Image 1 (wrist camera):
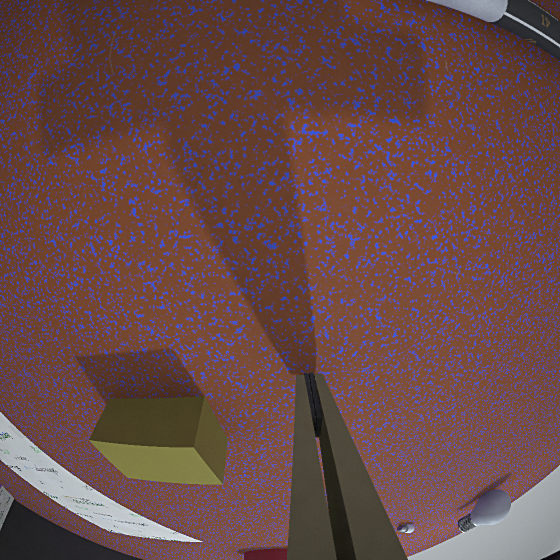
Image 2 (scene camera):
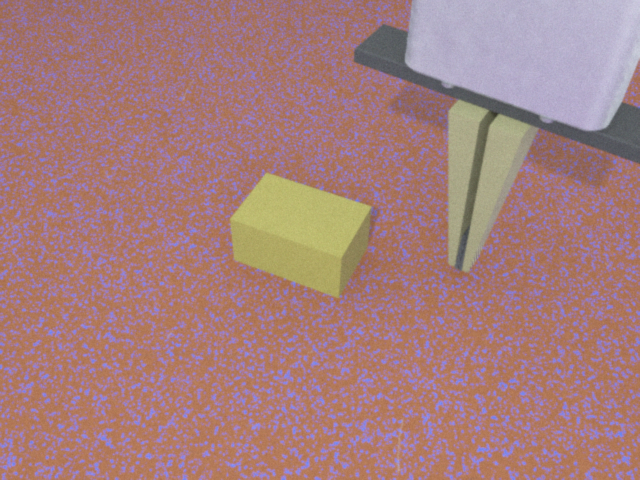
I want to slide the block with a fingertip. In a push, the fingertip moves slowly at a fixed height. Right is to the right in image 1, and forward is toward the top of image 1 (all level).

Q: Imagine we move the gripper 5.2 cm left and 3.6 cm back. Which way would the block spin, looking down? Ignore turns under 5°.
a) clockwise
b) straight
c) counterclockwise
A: a
